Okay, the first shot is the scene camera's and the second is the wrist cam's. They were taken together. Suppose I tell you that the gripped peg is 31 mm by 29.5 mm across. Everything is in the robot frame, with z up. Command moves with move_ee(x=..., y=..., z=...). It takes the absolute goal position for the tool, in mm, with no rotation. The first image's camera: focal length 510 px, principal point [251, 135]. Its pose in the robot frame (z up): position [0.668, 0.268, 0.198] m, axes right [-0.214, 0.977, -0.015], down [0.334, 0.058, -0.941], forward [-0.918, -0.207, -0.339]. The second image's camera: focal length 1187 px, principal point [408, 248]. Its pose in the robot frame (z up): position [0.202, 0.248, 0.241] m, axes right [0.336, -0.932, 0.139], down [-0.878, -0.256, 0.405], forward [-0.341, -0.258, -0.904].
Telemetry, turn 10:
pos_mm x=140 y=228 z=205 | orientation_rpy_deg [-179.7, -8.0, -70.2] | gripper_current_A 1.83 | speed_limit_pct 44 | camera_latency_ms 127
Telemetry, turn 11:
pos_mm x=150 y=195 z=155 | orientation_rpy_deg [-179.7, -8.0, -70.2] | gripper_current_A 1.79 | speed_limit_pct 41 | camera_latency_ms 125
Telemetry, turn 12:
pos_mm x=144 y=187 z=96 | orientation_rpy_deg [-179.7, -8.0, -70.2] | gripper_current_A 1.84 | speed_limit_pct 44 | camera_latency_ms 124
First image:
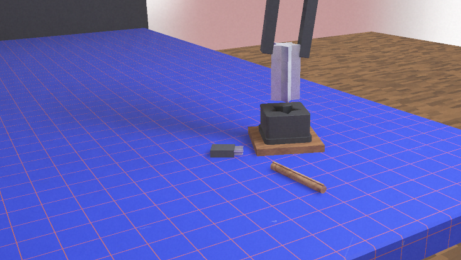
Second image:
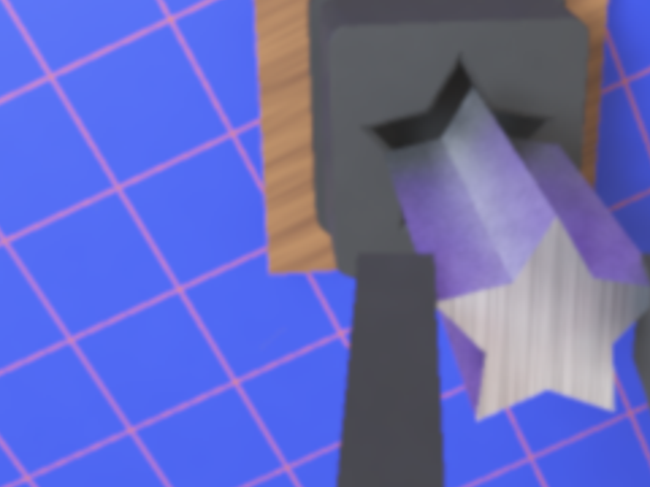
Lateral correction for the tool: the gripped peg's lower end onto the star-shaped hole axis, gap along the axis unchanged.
move_ee(x=144, y=187, z=96)
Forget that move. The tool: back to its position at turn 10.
move_ee(x=140, y=228, z=205)
